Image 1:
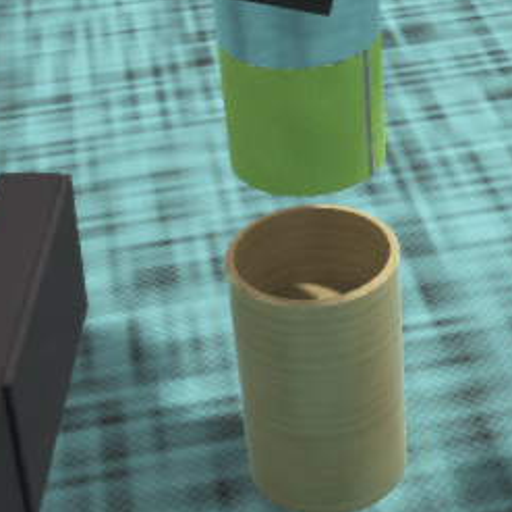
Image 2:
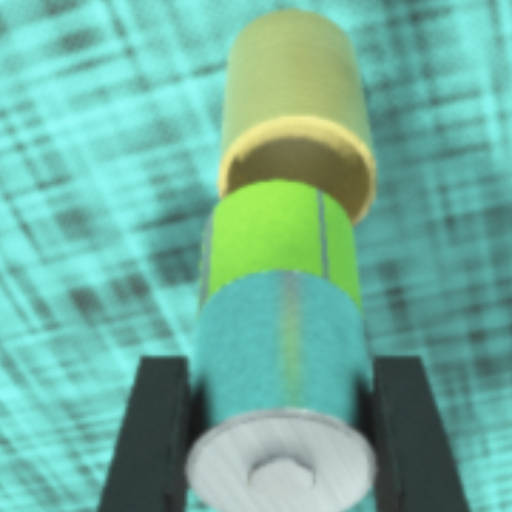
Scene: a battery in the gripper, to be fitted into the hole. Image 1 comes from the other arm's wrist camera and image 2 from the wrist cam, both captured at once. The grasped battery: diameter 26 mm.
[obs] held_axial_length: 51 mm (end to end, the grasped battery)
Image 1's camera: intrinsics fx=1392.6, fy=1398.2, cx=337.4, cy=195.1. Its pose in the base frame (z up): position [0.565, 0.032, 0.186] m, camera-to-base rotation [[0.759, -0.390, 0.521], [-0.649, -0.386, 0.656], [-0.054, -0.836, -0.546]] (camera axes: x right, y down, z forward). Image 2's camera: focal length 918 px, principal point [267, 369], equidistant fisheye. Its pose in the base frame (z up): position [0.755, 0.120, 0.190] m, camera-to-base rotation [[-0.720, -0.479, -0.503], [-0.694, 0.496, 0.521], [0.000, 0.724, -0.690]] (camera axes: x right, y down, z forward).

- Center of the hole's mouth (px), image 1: [311, 251]
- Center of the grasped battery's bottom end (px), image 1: [308, 155]
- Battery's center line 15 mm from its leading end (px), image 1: [302, 75]
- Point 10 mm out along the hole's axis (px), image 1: [308, 202]
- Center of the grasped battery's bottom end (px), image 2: [278, 241]
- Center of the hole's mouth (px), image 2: [298, 185]
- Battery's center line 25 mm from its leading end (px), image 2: [279, 343]
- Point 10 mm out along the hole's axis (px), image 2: [299, 217]
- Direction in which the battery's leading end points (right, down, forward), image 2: [0.00, -0.72, 0.69]
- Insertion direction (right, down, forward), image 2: [0.00, -0.72, 0.69]
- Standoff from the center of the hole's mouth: 16.9 mm
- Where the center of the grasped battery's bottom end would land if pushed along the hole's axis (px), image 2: [277, 185]
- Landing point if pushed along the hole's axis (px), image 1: [314, 238]
